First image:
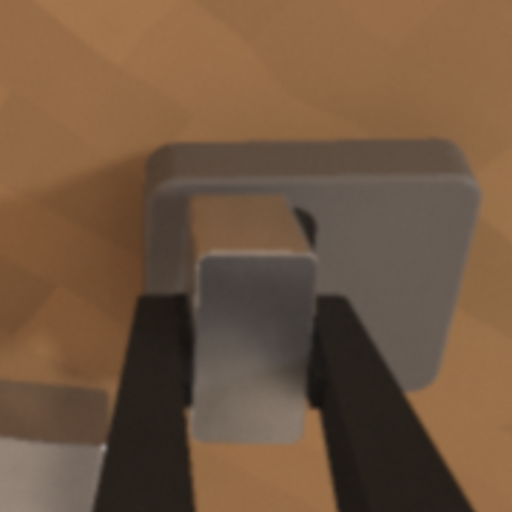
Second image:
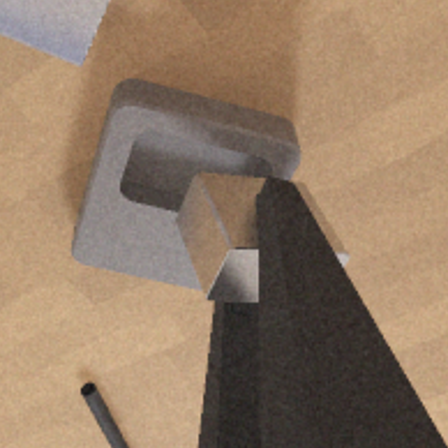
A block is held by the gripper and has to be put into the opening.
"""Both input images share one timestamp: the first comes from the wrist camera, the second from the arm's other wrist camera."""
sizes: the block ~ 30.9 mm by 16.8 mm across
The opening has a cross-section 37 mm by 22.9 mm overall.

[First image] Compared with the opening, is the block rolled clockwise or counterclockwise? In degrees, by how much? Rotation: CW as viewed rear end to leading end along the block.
Clockwise, 0.8°
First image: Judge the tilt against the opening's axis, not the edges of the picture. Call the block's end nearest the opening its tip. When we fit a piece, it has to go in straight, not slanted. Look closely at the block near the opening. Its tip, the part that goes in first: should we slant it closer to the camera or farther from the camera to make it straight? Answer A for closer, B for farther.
A
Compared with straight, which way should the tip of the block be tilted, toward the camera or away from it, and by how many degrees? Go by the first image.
Toward the camera, 15.1°
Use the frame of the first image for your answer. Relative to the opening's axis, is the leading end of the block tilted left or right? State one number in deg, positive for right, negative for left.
-2.7
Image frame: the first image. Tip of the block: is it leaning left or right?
Left.
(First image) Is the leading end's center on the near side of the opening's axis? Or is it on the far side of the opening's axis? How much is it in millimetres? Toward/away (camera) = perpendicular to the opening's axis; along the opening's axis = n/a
Near side, 11 mm
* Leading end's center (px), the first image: (233, 282)
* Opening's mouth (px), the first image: (244, 292)
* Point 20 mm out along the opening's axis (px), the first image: (256, 369)
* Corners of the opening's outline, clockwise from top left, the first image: (183, 208), (320, 206), (298, 367), (177, 368)
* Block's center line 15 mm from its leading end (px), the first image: (243, 320)
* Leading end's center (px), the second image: (240, 203)
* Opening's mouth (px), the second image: (195, 180)
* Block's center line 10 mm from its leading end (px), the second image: (254, 230)
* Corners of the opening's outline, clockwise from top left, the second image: (138, 126), (278, 162), (246, 228), (115, 197)
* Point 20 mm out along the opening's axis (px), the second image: (197, 229)
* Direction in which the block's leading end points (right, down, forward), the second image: [-0.23, -0.66, 0.72]
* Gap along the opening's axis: 10 mm
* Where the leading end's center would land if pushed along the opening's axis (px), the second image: (237, 179)
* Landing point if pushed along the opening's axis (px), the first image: (228, 246)
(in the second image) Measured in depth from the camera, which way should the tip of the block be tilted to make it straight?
Away from the camera
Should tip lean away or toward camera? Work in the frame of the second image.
away
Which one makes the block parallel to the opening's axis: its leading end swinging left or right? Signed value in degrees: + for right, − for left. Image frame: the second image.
14.0
